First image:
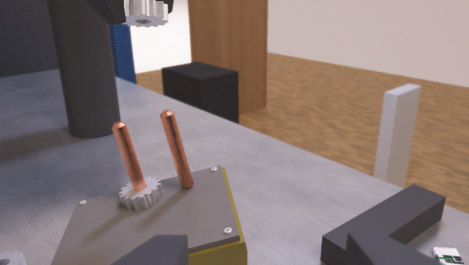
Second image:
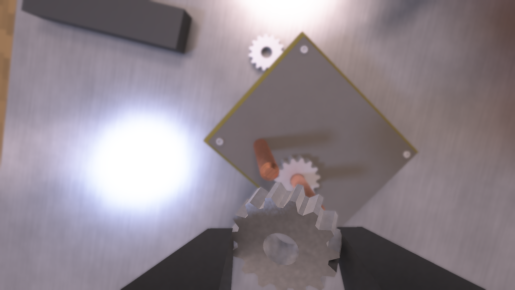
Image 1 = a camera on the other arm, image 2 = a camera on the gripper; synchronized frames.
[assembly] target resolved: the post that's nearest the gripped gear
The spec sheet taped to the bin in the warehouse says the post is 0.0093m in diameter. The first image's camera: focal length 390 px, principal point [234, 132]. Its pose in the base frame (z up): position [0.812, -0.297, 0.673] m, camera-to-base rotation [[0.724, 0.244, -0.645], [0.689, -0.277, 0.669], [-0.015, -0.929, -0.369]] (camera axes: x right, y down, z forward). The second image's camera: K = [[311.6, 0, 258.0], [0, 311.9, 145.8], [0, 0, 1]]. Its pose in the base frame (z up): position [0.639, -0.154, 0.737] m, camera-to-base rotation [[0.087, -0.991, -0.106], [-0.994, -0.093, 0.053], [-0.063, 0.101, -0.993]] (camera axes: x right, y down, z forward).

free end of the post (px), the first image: [166, 111]
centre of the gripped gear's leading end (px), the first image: [143, 21]
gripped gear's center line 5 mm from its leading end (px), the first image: [142, 13]
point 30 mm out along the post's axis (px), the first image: [153, 67]
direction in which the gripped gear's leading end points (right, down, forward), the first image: [0.02, 1.00, 0.02]
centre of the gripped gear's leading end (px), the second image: [289, 229]
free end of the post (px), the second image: [270, 172]
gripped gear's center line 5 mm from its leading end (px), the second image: [284, 239]
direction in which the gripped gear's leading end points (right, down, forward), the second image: [0.33, -0.32, 0.89]
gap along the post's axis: 57.9 mm
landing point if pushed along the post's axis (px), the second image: [268, 169]
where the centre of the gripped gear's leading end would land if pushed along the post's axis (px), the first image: [168, 110]

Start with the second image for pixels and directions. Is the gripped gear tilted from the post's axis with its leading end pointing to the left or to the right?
right

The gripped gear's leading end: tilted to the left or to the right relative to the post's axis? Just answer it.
right

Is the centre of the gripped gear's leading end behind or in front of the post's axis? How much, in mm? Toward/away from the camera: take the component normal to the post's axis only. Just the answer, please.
2.0 mm in front

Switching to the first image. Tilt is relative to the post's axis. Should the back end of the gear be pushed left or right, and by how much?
Left, 14.3°

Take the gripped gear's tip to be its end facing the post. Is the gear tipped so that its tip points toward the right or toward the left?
Its tip points toward the left.
